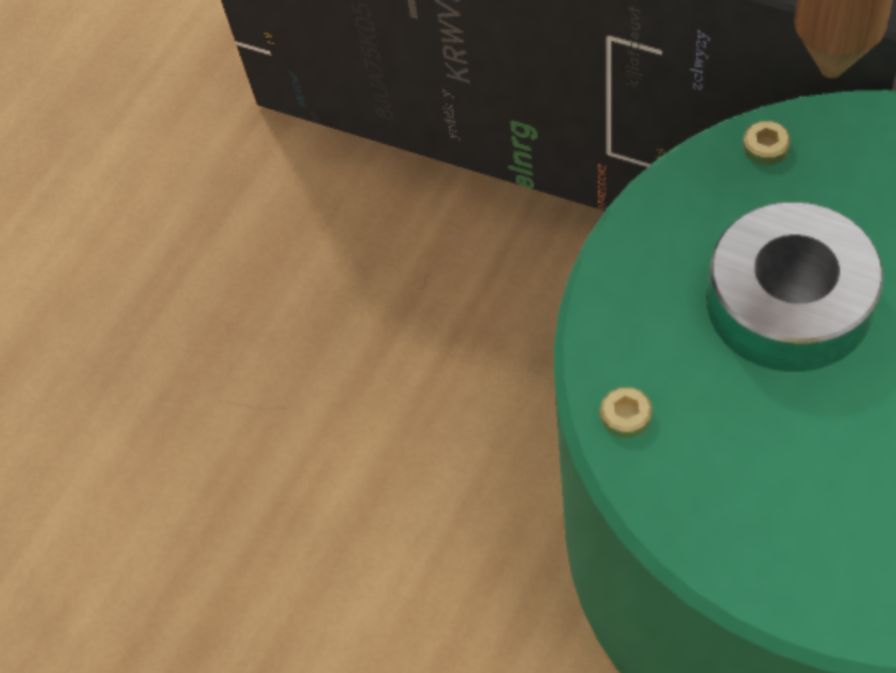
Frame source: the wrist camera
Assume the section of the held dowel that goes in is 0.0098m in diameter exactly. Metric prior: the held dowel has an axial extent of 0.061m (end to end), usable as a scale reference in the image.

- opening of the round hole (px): (797, 268)
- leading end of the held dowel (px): (831, 71)
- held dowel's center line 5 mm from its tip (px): (838, 30)
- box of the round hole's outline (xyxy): [754, 234, 840, 304]
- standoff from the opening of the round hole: 17.4 mm
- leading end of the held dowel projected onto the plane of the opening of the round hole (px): (807, 183)

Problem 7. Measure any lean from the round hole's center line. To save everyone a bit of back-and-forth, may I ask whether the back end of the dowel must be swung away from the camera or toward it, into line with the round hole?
Toward

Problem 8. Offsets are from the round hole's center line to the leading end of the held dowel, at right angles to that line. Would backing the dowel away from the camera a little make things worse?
Yes
